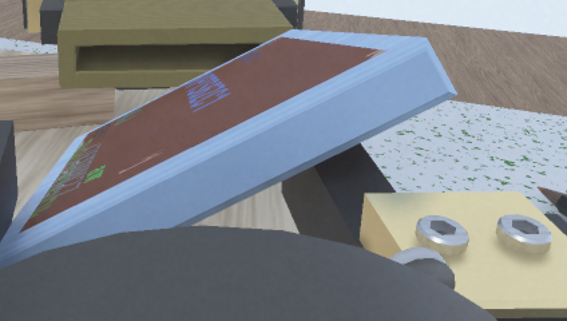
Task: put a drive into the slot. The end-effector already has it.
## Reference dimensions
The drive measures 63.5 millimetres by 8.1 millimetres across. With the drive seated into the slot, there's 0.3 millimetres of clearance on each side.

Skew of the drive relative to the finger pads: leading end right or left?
right

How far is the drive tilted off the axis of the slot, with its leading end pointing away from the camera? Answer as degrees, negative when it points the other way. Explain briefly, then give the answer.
If it were straight, the drive would be seen about 26° from end-on
It's seen about 7° from end-on
Its back end leans 26 - 7 = 19° toward the camera, so its leading end points away from the camera
So: 19

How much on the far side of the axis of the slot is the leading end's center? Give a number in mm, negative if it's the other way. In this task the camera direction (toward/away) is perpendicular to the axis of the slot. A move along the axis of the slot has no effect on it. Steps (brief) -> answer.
Leading end at [189, 97], slot at [175, 58]
Gap along the axis ≈ 37.8 mm
Pushed straight in, it lands at [175, 46]
Its miss has a component of 11.6 px toward the camera
Scale that way ≈ 2.9 px/mm
Offset = 11.6 / 2.9 = 4.0 mm
So: -4.0

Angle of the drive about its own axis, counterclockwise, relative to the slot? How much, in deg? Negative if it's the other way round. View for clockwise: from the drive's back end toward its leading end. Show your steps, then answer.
Across its leading end, its midline runs from [87, 149] to [294, 45]
Matched to the slot, that would run from [74, 96] to [307, 98]
So it's rolled about 27° counterclockwise
So: 27

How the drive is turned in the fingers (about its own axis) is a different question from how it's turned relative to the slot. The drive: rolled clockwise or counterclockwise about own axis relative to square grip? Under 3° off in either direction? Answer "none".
counterclockwise
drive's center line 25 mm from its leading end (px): [193, 110]
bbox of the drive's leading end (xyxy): [82, 35, 299, 158]
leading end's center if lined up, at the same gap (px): [189, 111]
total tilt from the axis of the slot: 19°
